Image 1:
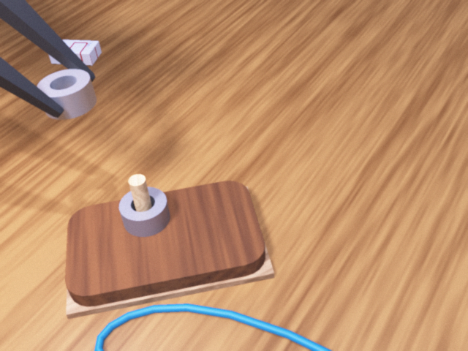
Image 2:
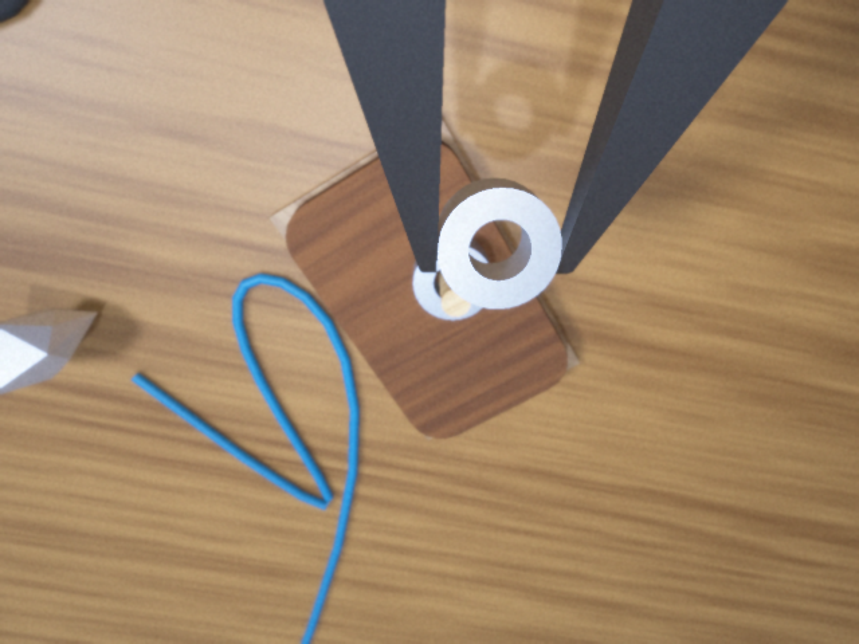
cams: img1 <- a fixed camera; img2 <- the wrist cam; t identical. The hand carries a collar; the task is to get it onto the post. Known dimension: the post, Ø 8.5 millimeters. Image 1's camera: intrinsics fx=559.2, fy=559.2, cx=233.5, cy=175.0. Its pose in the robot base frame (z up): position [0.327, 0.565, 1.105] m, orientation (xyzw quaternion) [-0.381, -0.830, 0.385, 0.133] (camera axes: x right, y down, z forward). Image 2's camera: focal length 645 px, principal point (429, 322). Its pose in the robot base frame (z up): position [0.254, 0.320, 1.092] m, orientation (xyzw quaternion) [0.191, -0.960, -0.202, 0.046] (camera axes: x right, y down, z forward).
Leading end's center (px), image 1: (71, 105)
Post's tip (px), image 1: (136, 180)
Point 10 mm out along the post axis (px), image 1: (132, 164)
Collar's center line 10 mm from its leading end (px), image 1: (64, 87)
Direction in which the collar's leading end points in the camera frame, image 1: [0.10, 0.76, 0.64]
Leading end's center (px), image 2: (492, 235)
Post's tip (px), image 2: (456, 303)
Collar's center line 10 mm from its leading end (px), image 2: (498, 247)
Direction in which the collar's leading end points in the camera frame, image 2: [-0.03, -0.37, 0.93]
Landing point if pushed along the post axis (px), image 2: (478, 197)
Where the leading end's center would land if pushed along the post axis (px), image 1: (89, 162)

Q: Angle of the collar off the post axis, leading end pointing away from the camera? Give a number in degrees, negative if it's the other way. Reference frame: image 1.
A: -2

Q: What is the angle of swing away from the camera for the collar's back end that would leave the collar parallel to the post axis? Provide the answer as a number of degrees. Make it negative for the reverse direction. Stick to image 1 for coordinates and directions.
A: -2

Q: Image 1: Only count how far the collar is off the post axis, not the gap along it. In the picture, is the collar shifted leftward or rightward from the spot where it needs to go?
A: It's shifted leftward.

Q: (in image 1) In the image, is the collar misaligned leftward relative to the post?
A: Yes

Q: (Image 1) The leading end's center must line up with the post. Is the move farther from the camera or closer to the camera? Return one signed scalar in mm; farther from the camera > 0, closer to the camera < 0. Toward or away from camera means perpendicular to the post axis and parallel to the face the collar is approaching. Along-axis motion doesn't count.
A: -23.9

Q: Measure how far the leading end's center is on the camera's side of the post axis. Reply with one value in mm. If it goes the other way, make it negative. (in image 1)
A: -23.9

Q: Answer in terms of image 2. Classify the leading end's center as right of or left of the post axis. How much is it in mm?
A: 12.2 mm right
